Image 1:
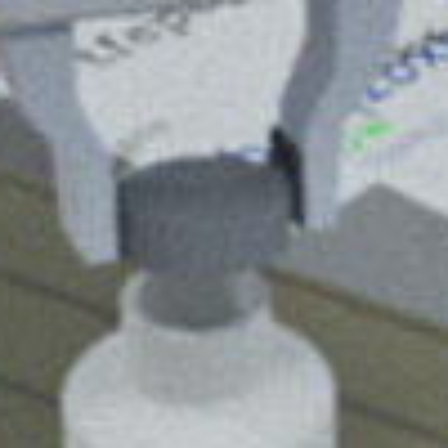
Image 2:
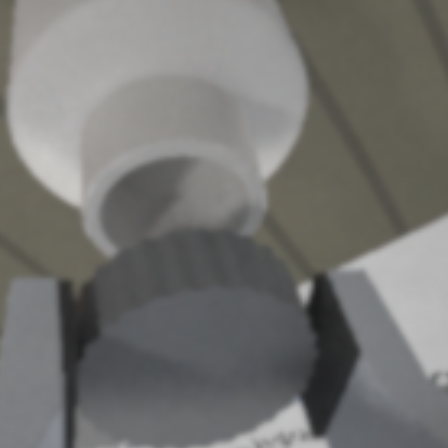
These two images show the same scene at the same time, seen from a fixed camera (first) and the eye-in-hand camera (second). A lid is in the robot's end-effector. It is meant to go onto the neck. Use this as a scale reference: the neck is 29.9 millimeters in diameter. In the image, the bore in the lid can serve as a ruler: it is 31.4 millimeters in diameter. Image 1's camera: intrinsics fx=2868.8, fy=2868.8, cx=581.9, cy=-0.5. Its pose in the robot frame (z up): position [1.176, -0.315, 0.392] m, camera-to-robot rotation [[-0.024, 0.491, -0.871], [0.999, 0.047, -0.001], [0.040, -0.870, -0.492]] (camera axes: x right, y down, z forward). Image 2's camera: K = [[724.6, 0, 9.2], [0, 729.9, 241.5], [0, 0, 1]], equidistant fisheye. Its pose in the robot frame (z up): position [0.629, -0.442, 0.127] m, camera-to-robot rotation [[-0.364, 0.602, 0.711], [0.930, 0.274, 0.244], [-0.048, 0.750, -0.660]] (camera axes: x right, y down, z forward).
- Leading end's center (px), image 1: (203, 241)
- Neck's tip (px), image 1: (195, 295)
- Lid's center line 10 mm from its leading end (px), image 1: (201, 195)
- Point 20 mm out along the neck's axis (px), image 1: (193, 213)
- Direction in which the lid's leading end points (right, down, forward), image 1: [-0.02, 0.94, 0.34]
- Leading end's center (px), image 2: (184, 320)
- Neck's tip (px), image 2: (175, 213)
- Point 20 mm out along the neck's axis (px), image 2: (189, 317)
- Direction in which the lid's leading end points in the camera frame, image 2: [0.01, -0.63, 0.77]
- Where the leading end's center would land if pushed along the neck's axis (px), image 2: (174, 236)
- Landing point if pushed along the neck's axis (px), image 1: (205, 309)
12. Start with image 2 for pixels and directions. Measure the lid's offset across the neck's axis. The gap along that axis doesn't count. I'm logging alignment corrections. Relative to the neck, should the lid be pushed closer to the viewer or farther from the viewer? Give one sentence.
It should be pushed closer to the viewer.
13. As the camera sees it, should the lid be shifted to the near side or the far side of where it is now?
the near side
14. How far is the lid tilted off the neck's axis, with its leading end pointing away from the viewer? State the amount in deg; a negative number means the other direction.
9
